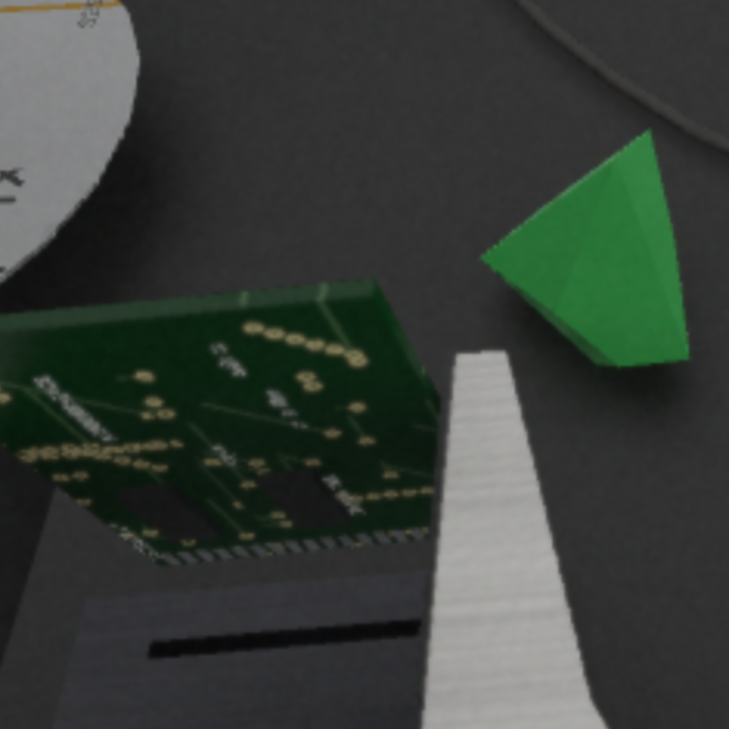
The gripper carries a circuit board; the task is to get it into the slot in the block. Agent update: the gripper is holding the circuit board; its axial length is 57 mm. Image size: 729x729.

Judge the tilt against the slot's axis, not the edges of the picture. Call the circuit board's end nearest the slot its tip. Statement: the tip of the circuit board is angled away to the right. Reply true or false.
true
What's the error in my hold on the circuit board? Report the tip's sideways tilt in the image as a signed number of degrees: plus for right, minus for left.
3°
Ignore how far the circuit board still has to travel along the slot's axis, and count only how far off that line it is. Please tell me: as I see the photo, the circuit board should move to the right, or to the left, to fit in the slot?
To the left
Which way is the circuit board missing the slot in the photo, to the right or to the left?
It's missing it to the right.
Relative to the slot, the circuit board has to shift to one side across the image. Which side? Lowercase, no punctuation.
left
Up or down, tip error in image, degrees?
Up 4°
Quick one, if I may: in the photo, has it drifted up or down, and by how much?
Up, 2.1 mm
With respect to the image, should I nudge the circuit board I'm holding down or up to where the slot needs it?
down
